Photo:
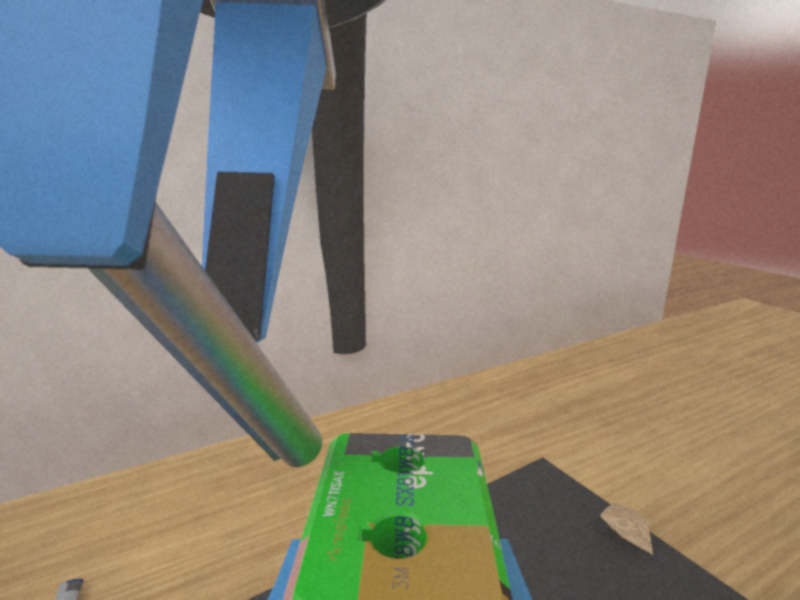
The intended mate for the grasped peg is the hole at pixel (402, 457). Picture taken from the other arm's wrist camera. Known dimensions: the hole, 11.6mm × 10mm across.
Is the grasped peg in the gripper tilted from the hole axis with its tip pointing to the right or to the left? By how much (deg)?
15° right
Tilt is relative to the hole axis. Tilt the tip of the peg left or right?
Left
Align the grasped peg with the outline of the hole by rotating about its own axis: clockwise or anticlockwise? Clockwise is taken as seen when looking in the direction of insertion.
Clockwise
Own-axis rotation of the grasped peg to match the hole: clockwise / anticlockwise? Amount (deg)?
16° clockwise
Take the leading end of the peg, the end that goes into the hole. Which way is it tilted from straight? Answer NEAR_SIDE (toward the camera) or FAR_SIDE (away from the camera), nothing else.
FAR_SIDE
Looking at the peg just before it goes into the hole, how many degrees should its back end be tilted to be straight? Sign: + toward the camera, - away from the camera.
-31°
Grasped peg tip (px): [301, 445]
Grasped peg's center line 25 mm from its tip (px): [253, 386]
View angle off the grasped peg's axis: 33°
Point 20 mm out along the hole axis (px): [402, 374]
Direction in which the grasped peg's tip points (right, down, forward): [0.19, 0.65, 0.73]
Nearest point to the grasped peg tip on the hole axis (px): [402, 445]
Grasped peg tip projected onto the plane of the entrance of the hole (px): [302, 456]
